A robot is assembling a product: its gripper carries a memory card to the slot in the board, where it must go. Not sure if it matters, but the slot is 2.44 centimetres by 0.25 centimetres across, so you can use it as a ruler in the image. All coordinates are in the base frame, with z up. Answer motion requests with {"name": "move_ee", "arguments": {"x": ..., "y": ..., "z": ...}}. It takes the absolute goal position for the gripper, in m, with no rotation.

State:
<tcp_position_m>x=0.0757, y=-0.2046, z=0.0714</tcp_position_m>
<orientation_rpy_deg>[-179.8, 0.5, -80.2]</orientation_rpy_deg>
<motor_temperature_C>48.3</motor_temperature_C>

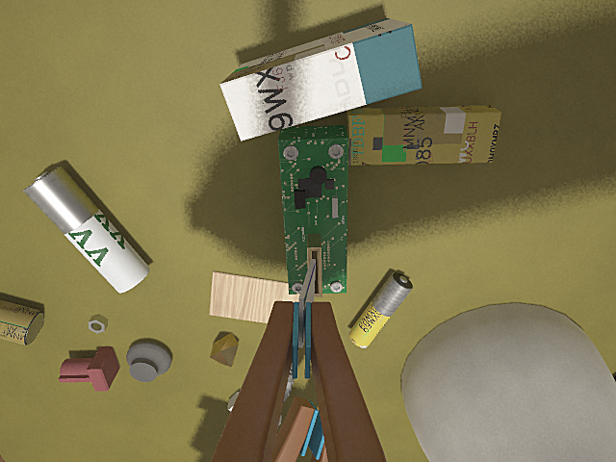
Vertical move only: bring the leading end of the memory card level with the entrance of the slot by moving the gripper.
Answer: {"name": "move_ee", "arguments": {"x": 0.0757, "y": -0.2046, "z": 0.0635}}

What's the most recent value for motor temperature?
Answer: 48.3 C
